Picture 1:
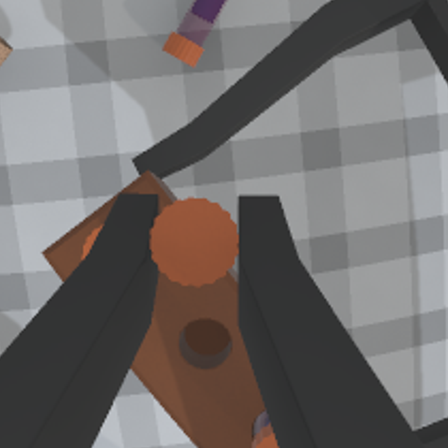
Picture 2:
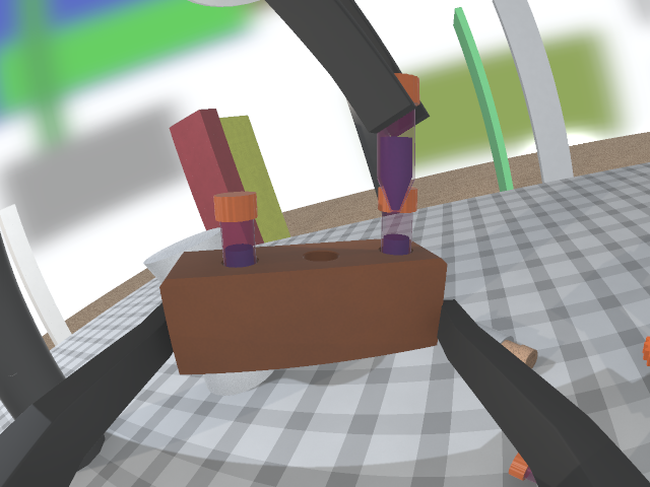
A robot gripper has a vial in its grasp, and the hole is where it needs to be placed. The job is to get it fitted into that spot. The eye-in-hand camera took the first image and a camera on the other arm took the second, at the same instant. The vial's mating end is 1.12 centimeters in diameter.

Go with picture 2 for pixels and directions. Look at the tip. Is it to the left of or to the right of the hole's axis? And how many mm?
right, 23.6 mm
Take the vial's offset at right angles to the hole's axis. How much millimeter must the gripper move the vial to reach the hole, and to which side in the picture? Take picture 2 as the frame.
23.6 mm to the left
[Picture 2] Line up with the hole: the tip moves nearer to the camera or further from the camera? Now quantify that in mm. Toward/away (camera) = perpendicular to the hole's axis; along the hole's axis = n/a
further, 10.3 mm
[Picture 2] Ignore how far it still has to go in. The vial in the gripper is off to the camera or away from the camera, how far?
To the camera, 10.3 mm.
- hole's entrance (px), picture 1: [205, 344]
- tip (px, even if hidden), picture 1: [205, 237]
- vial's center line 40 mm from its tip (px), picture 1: [194, 241]
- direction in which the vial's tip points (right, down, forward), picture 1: [0.00, 0.22, 0.97]
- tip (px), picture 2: [395, 212]
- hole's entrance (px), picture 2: [321, 255]
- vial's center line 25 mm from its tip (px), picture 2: [396, 128]
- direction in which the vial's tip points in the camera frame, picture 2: [0.01, 0.96, 0.27]
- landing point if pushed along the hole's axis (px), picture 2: [393, 266]
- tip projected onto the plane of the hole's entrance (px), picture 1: [208, 235]
